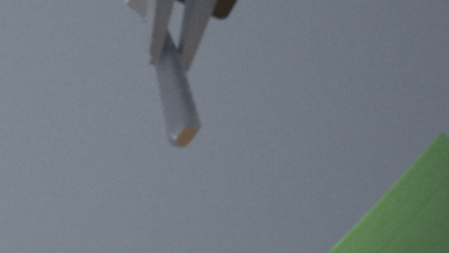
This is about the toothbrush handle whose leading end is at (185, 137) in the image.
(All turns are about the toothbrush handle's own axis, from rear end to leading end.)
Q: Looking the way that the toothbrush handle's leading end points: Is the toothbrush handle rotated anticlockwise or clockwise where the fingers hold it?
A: anticlockwise
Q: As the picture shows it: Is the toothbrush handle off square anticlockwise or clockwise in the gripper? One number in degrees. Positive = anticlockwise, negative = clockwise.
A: -13
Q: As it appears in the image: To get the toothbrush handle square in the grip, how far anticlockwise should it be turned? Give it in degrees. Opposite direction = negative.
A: 13
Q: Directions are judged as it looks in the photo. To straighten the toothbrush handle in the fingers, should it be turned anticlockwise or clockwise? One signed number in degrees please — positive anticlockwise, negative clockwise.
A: 13
